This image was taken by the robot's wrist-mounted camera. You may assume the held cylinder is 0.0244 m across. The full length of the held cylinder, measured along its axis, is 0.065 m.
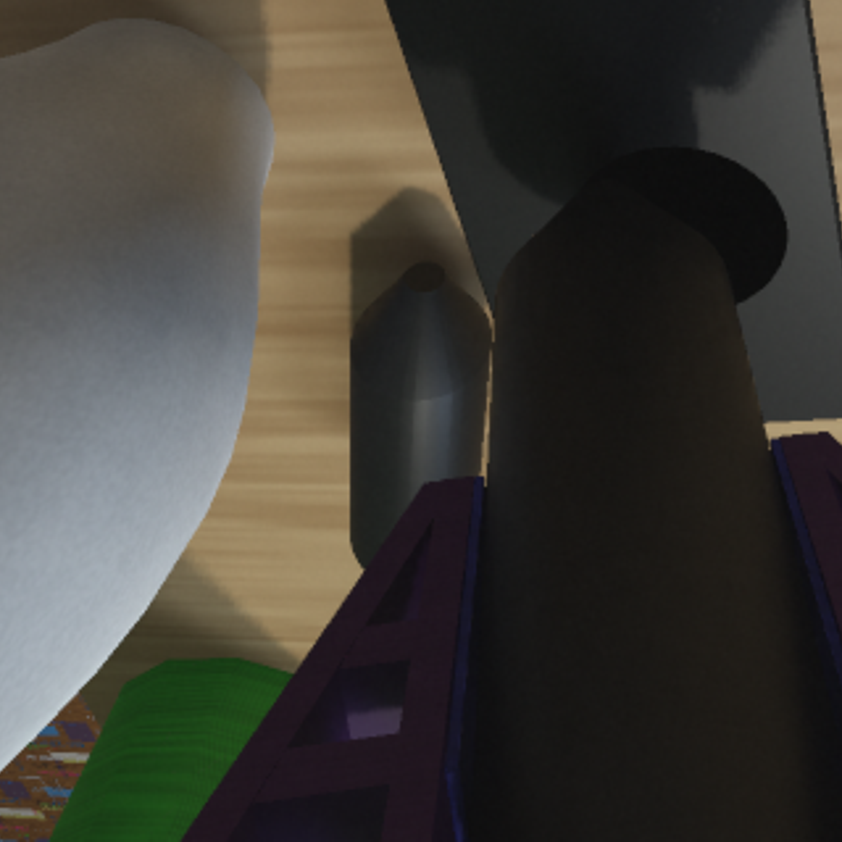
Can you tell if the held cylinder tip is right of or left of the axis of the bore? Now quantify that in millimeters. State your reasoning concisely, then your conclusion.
Tip at [603, 201], bore at [677, 234]
Gap along the axis ≈ 1.6 mm
Pushed straight in, it lands at [605, 192]
Its miss has a component of 76.3 px left
Scale that way ≈ 8.4 px/mm
Offset = 76.3 / 8.4 = 9.1 mm
=> 9.1 mm left

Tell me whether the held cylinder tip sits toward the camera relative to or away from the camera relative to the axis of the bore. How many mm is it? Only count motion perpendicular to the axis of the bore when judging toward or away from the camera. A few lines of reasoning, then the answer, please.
Tip at [603, 201], bore at [677, 234]
Gap along the axis ≈ 1.6 mm
Pushed straight in, it lands at [605, 192]
Its miss has a component of 33.4 px toward the camera
Scale that way ≈ 6.5 px/mm
Offset = 33.4 / 6.5 = 5.1 mm
=> 5.1 mm toward
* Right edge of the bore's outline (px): [786, 248]
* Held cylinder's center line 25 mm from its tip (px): [621, 389]
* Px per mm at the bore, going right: 8.4
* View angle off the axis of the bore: 43°
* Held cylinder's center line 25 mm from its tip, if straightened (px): [574, 388]
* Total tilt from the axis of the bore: 10°
